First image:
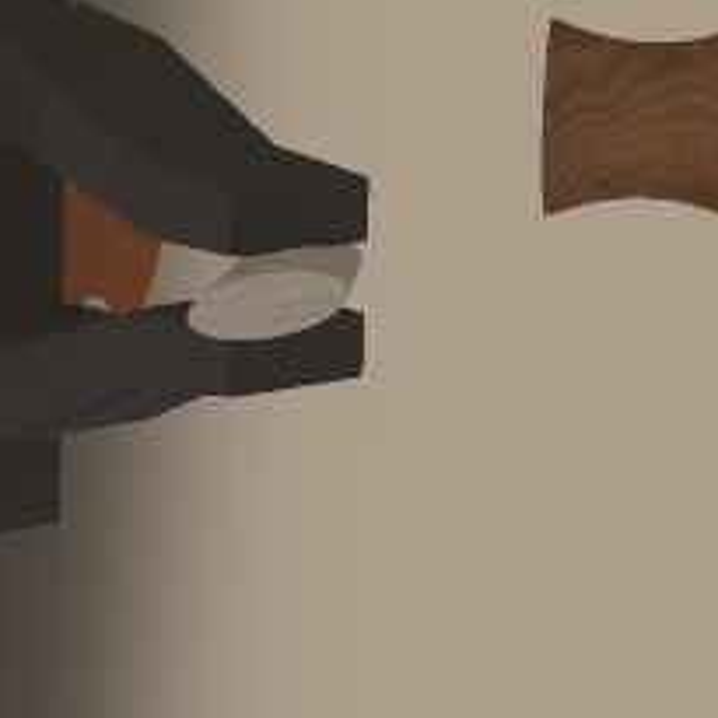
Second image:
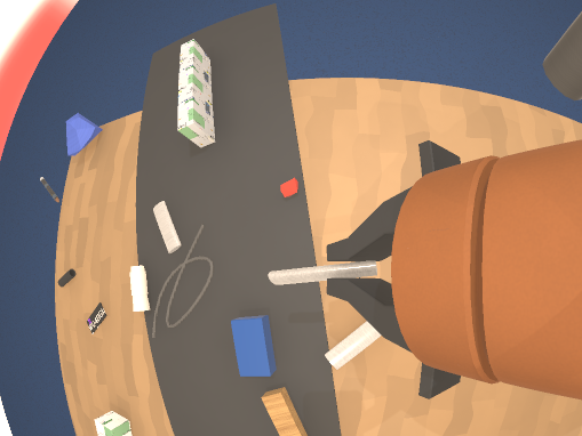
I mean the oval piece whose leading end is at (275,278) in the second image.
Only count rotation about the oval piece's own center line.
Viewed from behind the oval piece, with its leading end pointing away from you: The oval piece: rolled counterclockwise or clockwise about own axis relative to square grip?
clockwise
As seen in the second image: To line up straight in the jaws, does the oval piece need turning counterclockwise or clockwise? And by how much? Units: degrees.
12.4° counterclockwise
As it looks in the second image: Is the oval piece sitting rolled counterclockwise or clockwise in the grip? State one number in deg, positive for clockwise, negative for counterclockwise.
12.4
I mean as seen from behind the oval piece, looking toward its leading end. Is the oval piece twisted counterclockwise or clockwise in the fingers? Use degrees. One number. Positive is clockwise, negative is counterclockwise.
12.4
